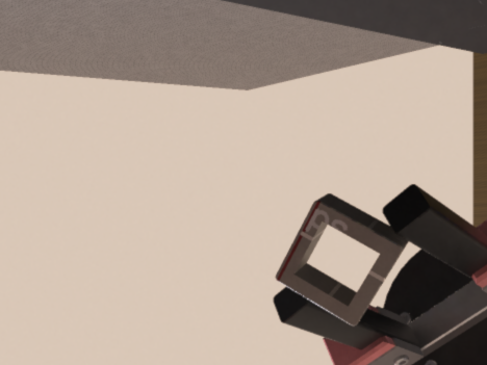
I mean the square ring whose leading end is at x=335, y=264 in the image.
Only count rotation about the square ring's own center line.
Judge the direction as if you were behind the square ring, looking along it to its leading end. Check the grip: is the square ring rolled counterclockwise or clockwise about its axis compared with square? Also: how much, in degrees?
clockwise, 21°
